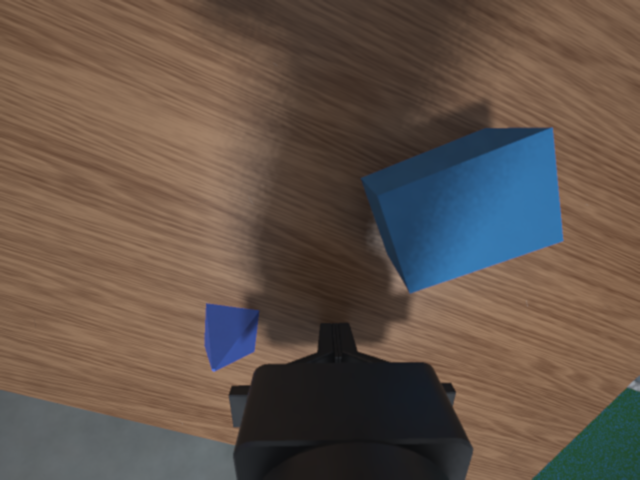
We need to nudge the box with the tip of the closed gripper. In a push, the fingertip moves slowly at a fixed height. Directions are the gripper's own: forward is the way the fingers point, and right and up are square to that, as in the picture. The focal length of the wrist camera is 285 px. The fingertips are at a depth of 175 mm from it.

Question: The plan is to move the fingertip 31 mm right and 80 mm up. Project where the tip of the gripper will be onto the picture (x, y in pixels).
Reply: [397, 204]

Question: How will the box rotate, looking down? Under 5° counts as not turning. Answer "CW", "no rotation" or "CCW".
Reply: CW

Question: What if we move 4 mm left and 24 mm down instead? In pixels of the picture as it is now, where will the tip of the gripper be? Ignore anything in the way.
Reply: [328, 361]

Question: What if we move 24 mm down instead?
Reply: [333, 362]
